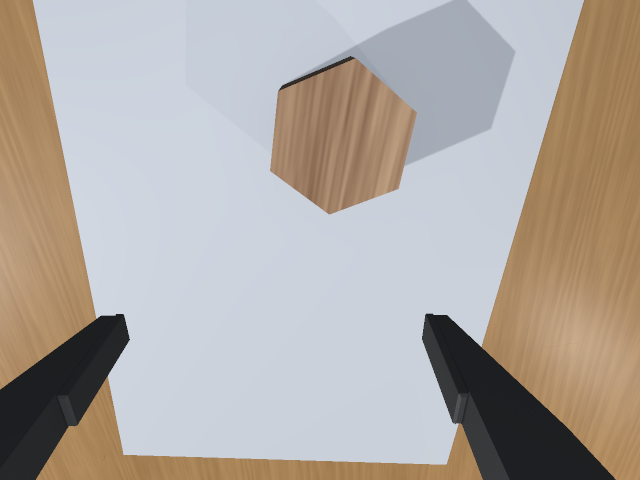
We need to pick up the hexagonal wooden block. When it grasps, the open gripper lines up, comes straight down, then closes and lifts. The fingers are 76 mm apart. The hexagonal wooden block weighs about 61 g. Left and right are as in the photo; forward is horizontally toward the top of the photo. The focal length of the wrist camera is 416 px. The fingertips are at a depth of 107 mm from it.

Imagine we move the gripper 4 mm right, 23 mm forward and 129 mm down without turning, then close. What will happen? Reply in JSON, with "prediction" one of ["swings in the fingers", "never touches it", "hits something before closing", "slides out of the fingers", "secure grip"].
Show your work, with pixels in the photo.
Open fingertips: (227, 134) and (374, 135)
Their height above the table: 10 mm
Way in: a finger hits the hexagonal wooden block at (383, 135).
Answer: {"prediction": "hits something before closing"}

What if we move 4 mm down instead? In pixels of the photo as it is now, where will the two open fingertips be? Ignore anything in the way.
(134, 316) and (419, 316)

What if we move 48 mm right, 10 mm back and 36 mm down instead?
(315, 282) and (532, 282)

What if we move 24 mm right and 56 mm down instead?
(249, 234) and (449, 234)
